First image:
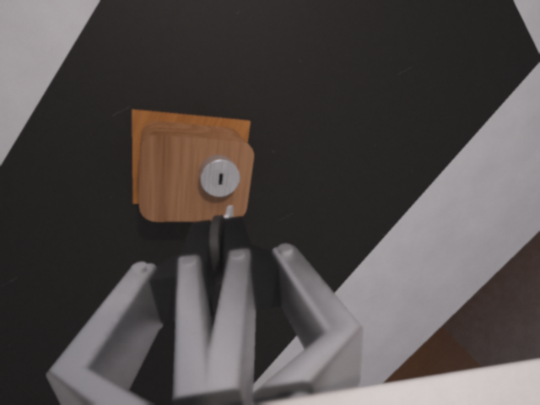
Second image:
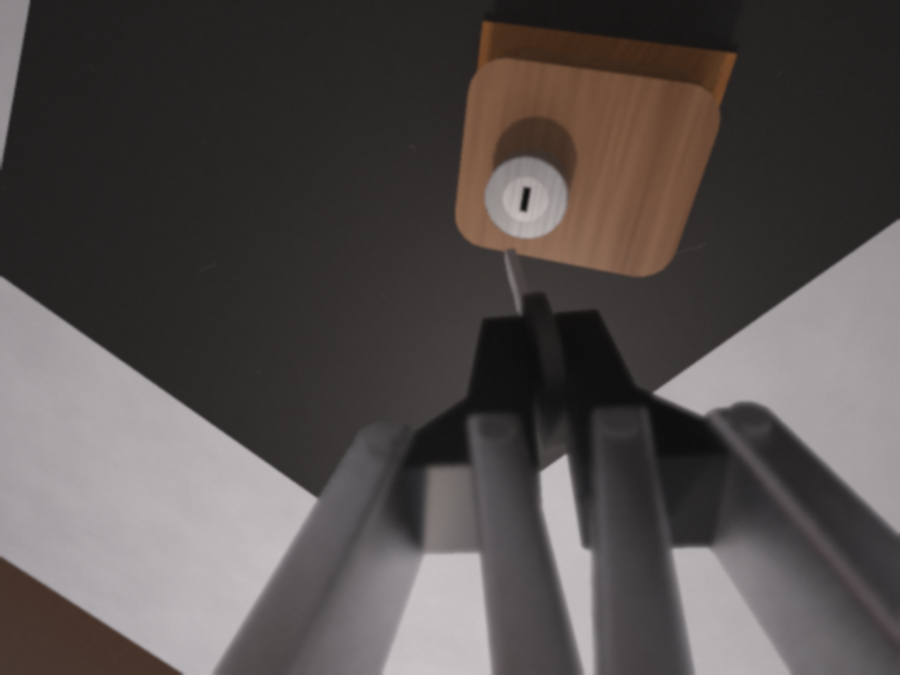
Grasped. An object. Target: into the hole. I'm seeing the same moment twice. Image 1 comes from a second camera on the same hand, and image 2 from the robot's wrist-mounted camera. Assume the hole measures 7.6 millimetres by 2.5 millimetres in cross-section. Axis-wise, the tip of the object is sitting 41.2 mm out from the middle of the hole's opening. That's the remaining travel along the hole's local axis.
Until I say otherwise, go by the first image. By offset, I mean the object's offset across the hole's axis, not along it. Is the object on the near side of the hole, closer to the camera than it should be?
Yes
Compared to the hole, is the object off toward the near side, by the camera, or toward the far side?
Toward the near side, 1.2 mm.
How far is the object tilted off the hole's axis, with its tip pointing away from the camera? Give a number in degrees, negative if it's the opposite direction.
10
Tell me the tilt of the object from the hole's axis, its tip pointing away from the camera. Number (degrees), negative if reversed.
10
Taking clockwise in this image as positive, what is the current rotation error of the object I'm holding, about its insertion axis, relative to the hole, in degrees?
-13°
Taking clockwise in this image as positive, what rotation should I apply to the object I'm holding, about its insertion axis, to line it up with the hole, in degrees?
+13°
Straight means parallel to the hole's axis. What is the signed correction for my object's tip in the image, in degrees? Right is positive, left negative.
-14°
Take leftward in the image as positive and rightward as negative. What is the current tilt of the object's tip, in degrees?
-14°
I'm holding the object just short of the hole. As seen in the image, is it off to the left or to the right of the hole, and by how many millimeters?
To the left, 1.6 mm
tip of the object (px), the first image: [231, 207]
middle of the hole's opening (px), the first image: [220, 179]
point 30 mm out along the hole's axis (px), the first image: [230, 199]
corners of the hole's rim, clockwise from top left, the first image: [219, 173], [223, 173], [222, 184], [218, 184]
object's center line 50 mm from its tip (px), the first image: [218, 259]
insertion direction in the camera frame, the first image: [-0.30, -0.42, 0.86]
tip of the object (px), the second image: [509, 257]
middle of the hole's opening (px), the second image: [525, 199]
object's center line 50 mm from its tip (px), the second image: [551, 399]
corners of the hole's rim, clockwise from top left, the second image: [523, 186], [531, 187], [527, 212], [519, 211]
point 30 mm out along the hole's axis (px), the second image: [509, 236]
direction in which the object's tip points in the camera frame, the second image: [-0.04, -0.58, 0.82]
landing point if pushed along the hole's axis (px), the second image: [531, 201]
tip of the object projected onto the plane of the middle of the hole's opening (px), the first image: [217, 178]
